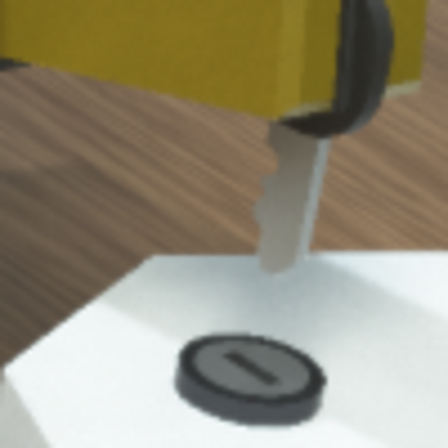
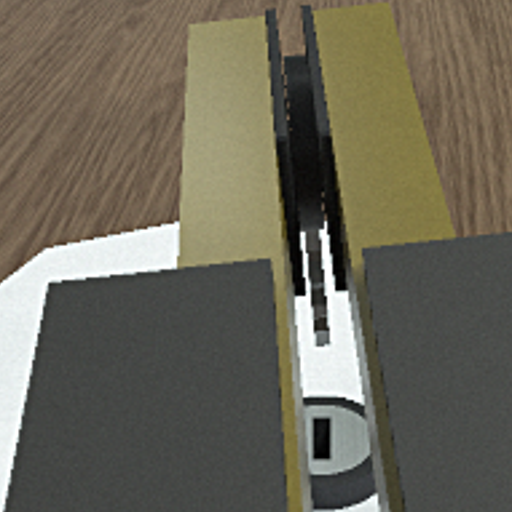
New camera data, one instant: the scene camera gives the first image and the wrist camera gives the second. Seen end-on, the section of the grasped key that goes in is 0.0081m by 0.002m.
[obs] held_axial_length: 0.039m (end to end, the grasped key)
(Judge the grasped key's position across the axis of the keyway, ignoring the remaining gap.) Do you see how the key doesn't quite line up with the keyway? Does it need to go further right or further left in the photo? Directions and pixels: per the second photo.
It needs to go further left.
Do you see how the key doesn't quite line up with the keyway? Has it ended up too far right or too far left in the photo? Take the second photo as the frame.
It's ended up too far right.
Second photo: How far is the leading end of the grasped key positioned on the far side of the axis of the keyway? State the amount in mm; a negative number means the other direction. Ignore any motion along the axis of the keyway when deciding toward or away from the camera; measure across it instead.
+0.5
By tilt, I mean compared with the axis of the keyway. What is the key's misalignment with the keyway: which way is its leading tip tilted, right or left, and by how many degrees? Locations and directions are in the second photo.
Right, 2.8 degrees
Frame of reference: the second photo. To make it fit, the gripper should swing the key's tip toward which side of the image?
Left
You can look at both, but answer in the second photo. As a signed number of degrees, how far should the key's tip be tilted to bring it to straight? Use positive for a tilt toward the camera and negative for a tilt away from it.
+3.4°
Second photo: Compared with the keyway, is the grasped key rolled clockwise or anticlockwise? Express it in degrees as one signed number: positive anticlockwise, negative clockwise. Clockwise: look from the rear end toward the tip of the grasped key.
+4.5
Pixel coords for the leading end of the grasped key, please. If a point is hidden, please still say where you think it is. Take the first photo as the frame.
[272, 270]
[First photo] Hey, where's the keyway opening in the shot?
[251, 368]
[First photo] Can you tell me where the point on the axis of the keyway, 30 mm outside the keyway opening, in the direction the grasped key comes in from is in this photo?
[298, 149]
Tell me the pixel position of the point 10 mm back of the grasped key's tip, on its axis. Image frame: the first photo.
[287, 194]
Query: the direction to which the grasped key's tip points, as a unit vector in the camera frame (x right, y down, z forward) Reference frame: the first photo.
[-0.09, 0.88, 0.46]
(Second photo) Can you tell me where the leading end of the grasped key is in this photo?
[322, 340]
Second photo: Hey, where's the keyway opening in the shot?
[321, 438]
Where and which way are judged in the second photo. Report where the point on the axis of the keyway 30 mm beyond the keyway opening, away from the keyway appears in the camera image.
[313, 229]
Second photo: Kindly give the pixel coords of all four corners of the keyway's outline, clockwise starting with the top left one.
[312, 417], [331, 417], [331, 460], [311, 460]
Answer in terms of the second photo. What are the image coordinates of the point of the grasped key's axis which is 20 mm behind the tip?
[309, 203]
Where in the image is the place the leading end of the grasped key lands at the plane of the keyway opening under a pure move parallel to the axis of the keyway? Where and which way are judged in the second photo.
[326, 435]
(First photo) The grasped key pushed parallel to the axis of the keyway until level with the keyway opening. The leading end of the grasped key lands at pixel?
[251, 371]
